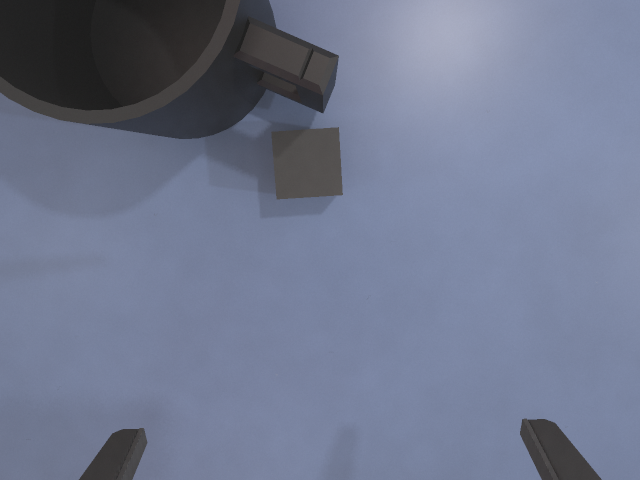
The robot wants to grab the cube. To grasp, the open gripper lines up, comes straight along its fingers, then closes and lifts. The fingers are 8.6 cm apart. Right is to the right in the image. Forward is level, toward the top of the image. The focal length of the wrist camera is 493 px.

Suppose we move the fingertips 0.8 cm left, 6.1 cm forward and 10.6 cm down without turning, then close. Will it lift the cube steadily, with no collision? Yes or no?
Yes

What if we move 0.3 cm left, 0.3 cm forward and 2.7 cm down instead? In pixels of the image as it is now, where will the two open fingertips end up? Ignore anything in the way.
(168, 372) and (472, 364)
